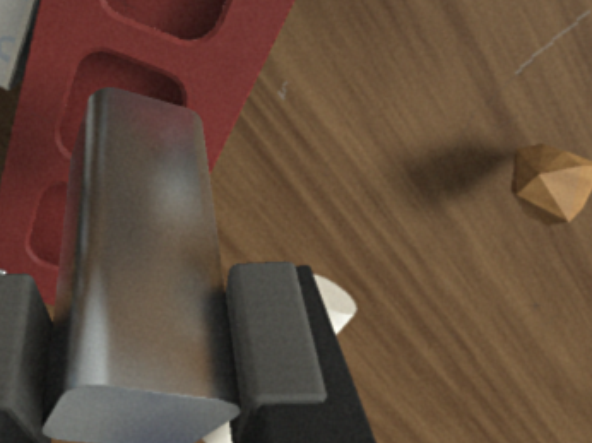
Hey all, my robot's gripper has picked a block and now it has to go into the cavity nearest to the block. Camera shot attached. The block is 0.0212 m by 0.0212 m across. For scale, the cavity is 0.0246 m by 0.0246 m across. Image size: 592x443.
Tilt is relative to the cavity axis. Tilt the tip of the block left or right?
Right

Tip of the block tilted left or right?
Left

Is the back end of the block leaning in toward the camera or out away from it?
away

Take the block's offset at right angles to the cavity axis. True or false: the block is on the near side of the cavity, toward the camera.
True

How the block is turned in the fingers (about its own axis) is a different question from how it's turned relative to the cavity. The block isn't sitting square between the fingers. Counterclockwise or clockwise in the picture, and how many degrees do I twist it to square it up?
Counterclockwise, 23.1°

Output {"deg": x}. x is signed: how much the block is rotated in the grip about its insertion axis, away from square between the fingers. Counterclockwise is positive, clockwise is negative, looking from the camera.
{"deg": -23.1}

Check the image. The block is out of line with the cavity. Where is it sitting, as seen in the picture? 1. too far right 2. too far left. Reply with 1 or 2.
1
